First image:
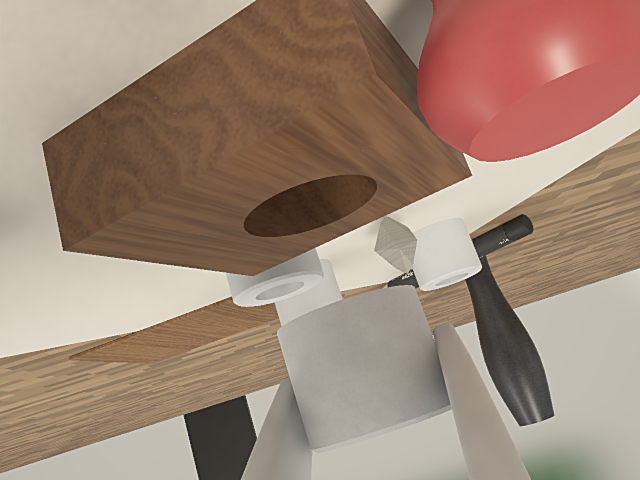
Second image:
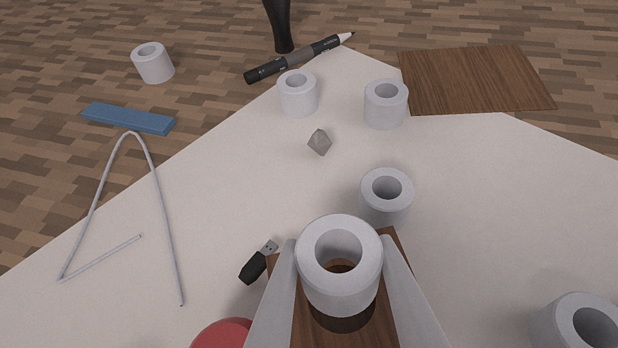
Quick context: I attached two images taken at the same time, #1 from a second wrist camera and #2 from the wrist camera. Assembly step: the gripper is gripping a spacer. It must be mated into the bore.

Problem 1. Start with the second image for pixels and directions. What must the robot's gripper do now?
It's lined up and straight, so slide it straight in.
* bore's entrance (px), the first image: [311, 208]
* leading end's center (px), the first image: [346, 311]
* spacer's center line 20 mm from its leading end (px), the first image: [370, 385]
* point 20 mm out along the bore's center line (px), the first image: [333, 274]
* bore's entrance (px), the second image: [341, 297]
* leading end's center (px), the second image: [339, 277]
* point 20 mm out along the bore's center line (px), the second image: [340, 284]
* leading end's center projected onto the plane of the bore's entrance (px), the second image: [341, 297]
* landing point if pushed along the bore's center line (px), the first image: [311, 208]
